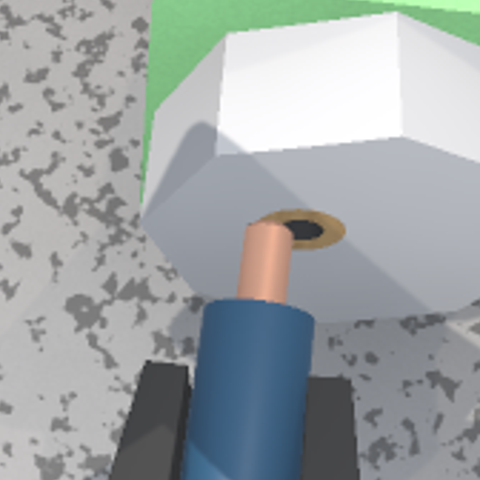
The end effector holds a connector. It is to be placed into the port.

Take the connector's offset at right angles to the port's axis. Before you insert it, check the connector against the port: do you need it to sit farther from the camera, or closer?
Farther
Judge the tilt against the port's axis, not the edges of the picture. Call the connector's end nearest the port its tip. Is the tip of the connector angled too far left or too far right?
Too far right
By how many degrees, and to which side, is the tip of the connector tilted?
4° to the right
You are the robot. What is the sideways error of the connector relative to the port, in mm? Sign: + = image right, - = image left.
-3.7 mm
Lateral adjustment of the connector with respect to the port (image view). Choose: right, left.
Right
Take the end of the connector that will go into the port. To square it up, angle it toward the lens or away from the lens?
Away from the lens
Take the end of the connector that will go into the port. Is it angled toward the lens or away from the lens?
Toward the lens
